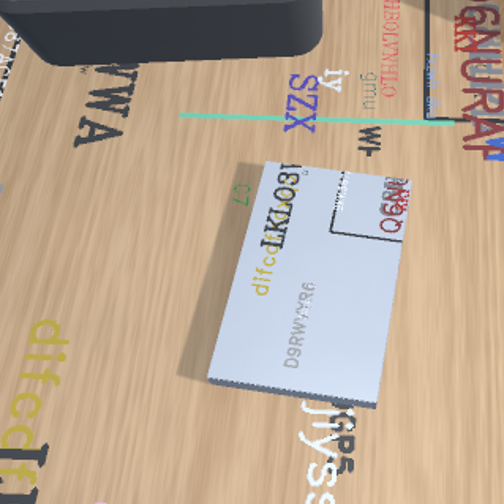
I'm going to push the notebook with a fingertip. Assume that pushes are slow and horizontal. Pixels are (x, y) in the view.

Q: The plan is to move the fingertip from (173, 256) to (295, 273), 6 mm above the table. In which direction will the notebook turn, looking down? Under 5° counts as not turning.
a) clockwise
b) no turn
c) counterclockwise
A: b
